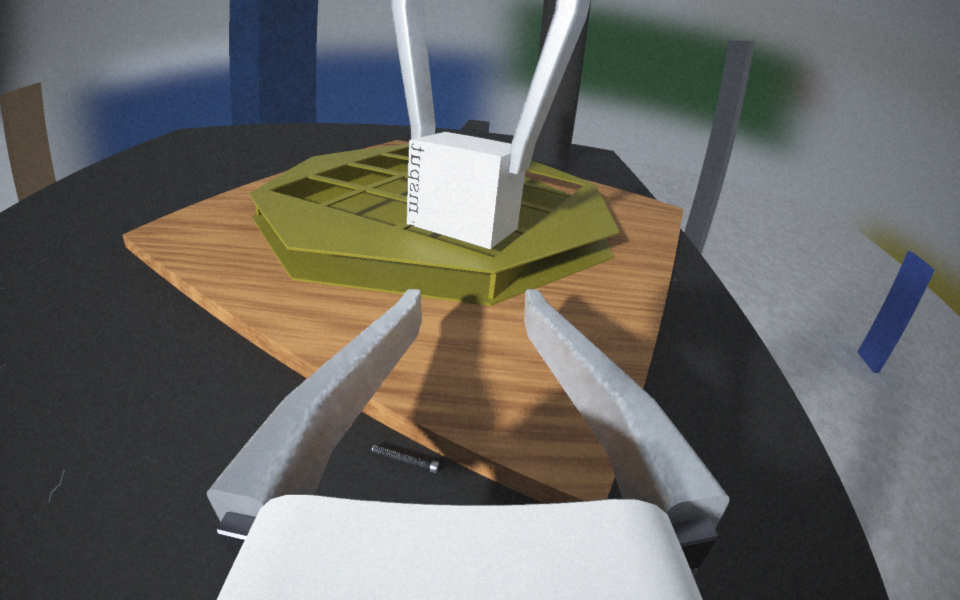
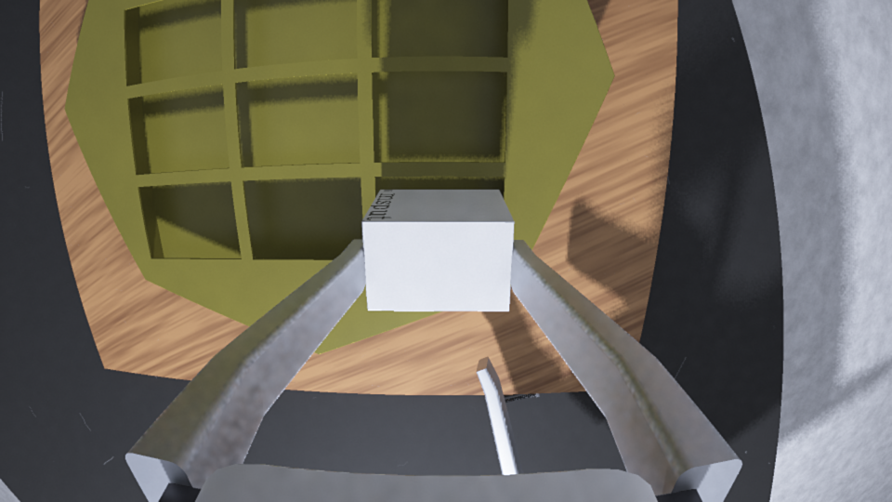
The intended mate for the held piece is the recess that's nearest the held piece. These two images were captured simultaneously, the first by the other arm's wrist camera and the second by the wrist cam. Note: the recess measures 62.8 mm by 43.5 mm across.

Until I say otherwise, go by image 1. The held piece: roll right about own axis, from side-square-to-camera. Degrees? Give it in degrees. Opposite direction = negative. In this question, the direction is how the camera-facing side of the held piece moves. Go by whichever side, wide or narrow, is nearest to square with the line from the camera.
-29
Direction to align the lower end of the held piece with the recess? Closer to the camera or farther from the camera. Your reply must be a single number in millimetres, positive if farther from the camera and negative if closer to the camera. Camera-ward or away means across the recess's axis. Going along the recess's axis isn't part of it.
2.2
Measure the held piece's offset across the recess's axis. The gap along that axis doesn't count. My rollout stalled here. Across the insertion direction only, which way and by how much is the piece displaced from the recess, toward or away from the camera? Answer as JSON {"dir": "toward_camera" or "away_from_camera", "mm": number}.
{"dir": "toward_camera", "mm": 2.2}
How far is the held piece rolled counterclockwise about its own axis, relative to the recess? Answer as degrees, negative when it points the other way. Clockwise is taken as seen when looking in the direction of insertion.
0
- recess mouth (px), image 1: [464, 230]
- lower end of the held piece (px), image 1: [462, 226]
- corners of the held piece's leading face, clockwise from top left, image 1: [407, 224], [440, 207], [517, 229], [490, 249]
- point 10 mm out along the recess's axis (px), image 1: [465, 215]
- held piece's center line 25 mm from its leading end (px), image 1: [465, 187]
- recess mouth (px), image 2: [439, 219]
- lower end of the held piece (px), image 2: [439, 226]
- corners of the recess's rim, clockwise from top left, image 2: [374, 176], [504, 176], [501, 260], [378, 260]
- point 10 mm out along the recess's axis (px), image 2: [439, 225]
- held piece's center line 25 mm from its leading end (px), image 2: [438, 244]
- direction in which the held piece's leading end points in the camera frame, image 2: [0.00, -0.35, 0.94]
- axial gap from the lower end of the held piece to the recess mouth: 3.6 mm
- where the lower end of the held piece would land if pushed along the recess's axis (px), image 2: [439, 224]
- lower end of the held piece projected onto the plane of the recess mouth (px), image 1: [462, 231]
